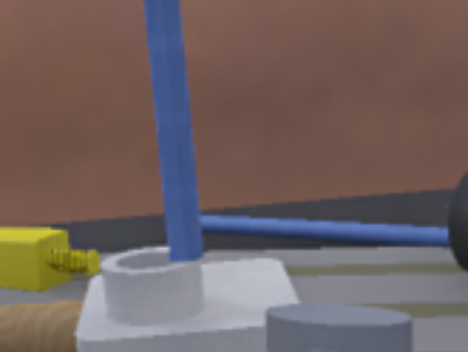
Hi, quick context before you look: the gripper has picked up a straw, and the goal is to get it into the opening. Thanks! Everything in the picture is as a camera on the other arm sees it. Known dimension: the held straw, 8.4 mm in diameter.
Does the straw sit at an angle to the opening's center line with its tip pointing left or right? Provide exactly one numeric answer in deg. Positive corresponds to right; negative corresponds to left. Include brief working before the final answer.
Tip at [186, 257]
50 mm back along its center line: [166, 52]
If it were straight, that would be at [166, 52]
The difference has a component of 0.0 px left
At about 4.25 px/mm, that's 0.0 / 4.25 = 0.0 mm
Its back end leans asin(0.0 / 50) = 0° that way
Answer: 0

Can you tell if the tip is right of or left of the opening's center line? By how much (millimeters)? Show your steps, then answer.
Tip at [186, 257], opening at [150, 259]
Gap along the axis ≈ 0.2 mm
Pushed straight in, it lands at [186, 258]
Its miss has a component of 35.8 px right
Scale that way ≈ 4.08 px/mm
Offset = 35.8 / 4.08 = 8.8 mm
Answer: Right, 8.8 mm

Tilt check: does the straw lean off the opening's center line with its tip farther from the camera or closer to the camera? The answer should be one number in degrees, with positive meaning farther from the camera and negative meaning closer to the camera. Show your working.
If it were straight, the straw would be seen about 76° from end-on
It's seen about 76° from end-on
Its back end leans 76 - 76 = 0°
Answer: 0

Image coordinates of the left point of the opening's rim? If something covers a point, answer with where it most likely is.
[115, 263]

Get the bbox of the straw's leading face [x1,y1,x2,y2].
[169, 253, 203, 262]

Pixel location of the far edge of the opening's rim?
[150, 251]

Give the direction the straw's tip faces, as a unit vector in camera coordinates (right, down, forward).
[0.10, 0.97, 0.24]
